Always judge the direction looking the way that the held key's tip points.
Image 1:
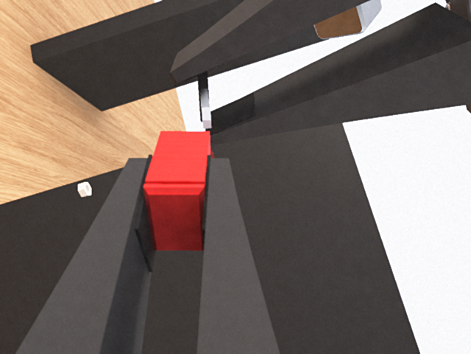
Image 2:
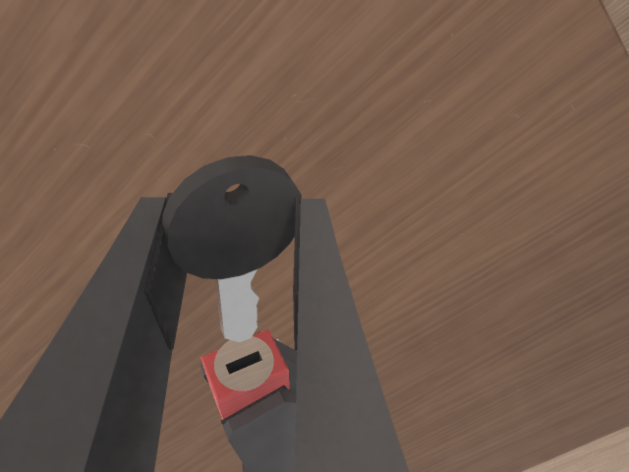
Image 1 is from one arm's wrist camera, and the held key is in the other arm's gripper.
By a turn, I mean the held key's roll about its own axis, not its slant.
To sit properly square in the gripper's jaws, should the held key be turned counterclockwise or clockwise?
Clockwise
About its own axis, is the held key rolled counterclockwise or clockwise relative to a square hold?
Counterclockwise
